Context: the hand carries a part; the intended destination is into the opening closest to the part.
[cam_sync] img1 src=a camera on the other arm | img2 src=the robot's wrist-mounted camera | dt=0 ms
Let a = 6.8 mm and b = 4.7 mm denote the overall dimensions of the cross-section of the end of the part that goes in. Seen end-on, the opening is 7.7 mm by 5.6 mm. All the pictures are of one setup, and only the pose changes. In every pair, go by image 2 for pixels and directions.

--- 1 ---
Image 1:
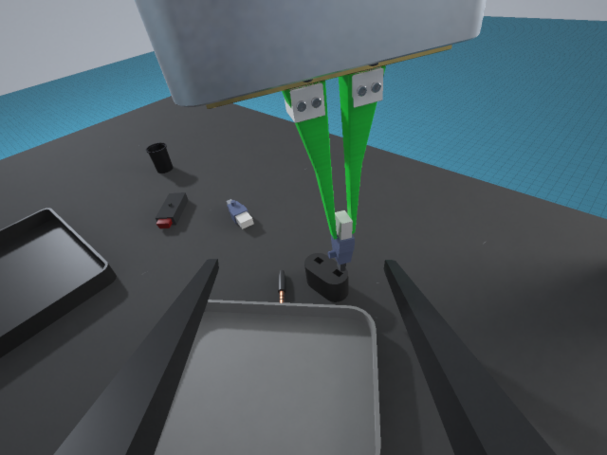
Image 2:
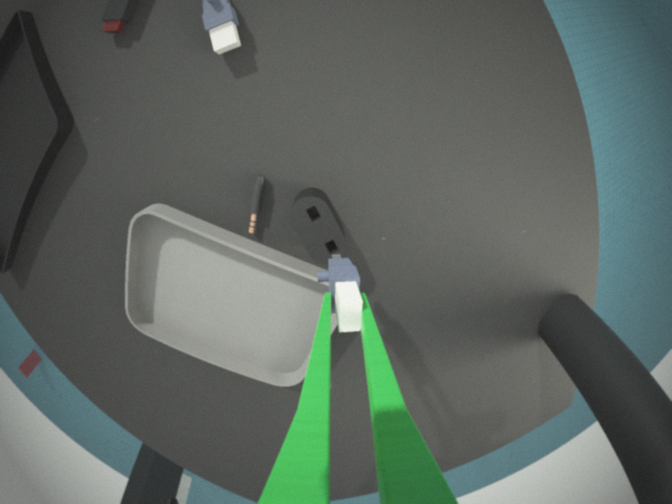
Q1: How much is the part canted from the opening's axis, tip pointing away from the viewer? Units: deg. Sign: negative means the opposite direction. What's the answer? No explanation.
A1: +1.1
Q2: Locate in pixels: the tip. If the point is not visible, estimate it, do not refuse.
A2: (335, 259)
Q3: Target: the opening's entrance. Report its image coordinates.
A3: (331, 247)

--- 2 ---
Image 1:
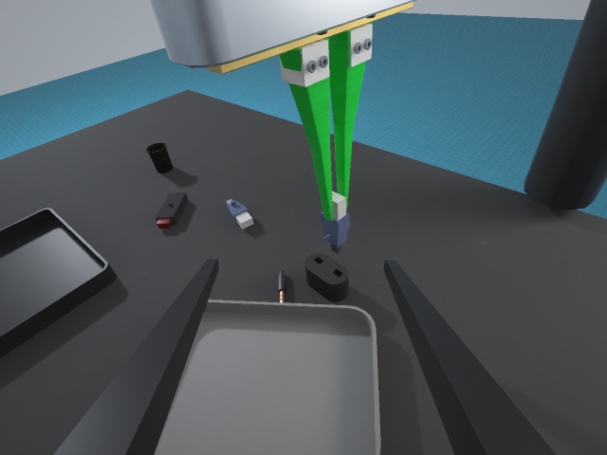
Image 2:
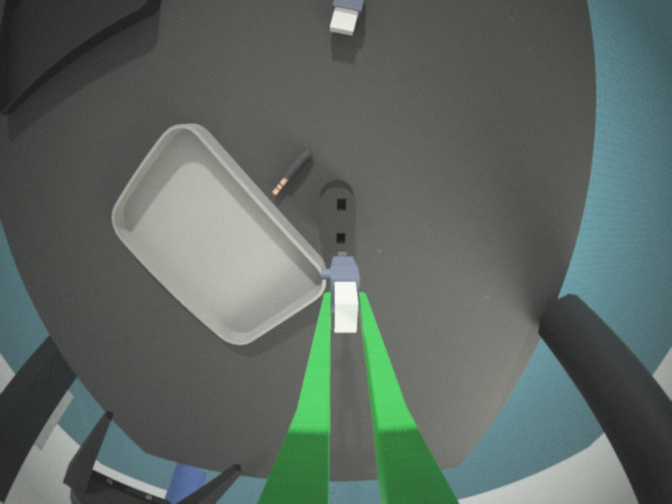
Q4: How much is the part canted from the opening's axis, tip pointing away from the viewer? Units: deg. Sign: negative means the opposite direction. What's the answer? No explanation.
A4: 0.0
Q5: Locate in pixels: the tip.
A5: (342, 257)
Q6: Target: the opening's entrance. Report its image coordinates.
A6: (340, 238)

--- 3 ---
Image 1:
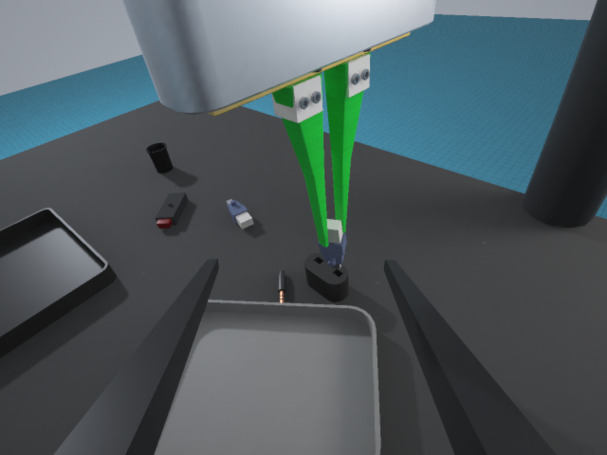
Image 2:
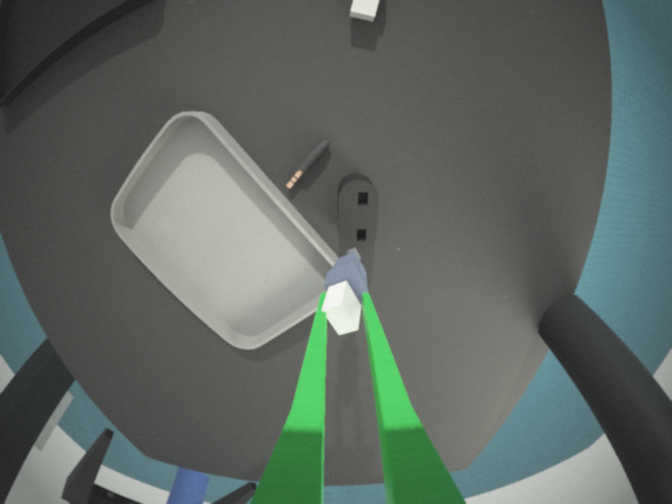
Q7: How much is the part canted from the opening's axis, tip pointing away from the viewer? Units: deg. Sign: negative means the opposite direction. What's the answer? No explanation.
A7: -1.8
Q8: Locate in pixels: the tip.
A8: (354, 253)
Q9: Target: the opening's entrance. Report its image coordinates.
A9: (361, 235)
